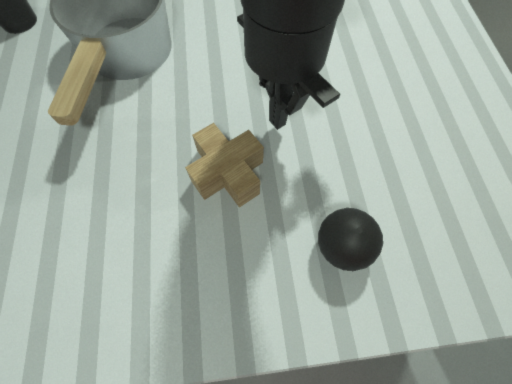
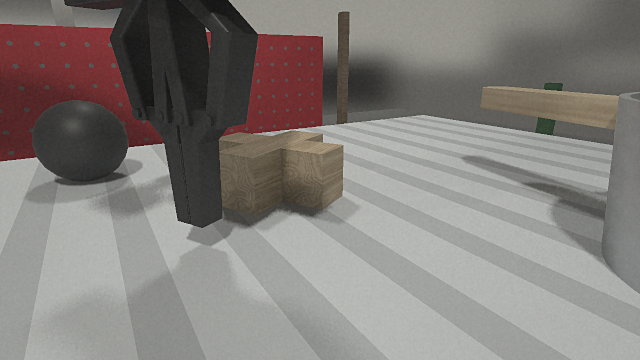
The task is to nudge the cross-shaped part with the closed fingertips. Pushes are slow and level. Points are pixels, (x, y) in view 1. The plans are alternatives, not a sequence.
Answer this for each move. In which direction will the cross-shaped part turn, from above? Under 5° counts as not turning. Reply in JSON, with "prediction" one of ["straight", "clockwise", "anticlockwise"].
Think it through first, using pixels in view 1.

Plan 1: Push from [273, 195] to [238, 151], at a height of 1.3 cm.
Center of mass: [226, 164]
Looking along the push, its line passes 2.1 cm right of the center of mass.
Pushing on the right turns it counterclockwise.
Answer: {"prediction": "anticlockwise"}

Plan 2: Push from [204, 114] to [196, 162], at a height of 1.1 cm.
Center of mass: [226, 164]
Looking along the push, its line passes 3.4 cm right of the center of mass.
Pushing on the right turns it counterclockwise.
Answer: {"prediction": "anticlockwise"}

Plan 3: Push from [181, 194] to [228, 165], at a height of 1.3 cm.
Center of mass: [226, 164]
The line of the push goes through the center of mass.
That leaves almost no lever to turn it.
Answer: {"prediction": "straight"}

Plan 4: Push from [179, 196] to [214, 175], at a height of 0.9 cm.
Center of mass: [226, 164]
Looking along the push, its line passes 0.1 cm left of the center of mass.
That leaves almost no lever to turn it.
Answer: {"prediction": "straight"}

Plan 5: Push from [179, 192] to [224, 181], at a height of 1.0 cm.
Center of mass: [226, 164]
Looking along the push, its line passes 1.5 cm right of the center of mass.
Pushing on the right turns it counterclockwise.
Answer: {"prediction": "anticlockwise"}

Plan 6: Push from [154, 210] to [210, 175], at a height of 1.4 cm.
Center of mass: [226, 164]
The line of the push goes through the center of mass.
That leaves almost no lever to turn it.
Answer: {"prediction": "straight"}

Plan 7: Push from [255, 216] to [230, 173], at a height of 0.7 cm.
Center of mass: [226, 164]
The line of the push goes through the center of mass.
That leaves almost no lever to turn it.
Answer: {"prediction": "straight"}

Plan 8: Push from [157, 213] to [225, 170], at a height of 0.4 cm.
Center of mass: [226, 164]
Looking along the push, its line passes 0.1 cm left of the center of mass.
That leaves almost no lever to turn it.
Answer: {"prediction": "straight"}
